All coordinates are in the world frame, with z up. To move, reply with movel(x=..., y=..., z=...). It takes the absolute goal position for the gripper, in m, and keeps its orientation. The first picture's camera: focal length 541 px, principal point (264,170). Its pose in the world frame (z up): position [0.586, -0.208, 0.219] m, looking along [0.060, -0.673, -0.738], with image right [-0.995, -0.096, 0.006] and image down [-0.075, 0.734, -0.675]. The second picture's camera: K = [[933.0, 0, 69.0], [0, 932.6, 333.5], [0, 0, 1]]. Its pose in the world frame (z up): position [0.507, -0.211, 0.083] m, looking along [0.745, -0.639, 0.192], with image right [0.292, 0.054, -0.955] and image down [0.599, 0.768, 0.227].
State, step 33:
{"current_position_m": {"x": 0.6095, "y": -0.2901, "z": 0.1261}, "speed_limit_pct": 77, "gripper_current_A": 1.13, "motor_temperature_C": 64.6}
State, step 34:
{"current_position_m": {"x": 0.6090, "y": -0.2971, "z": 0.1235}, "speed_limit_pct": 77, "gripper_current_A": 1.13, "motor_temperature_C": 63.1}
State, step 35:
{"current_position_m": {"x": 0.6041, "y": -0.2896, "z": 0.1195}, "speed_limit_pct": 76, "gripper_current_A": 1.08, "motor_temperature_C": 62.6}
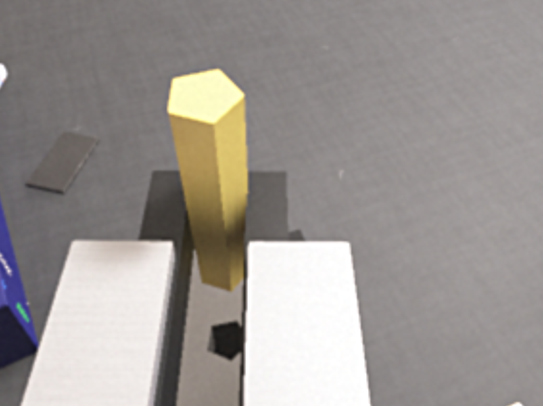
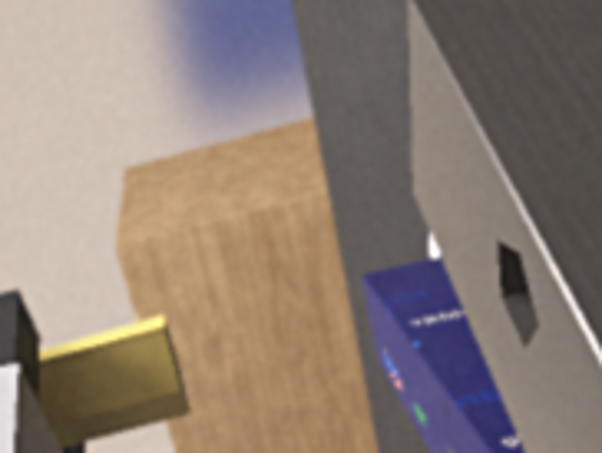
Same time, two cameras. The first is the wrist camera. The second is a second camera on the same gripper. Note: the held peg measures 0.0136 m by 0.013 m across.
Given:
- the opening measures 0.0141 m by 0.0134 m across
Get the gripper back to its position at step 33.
movel(x=0.6095, y=-0.2901, z=0.1261)
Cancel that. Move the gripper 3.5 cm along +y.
movel(x=0.6041, y=-0.2546, z=0.1195)
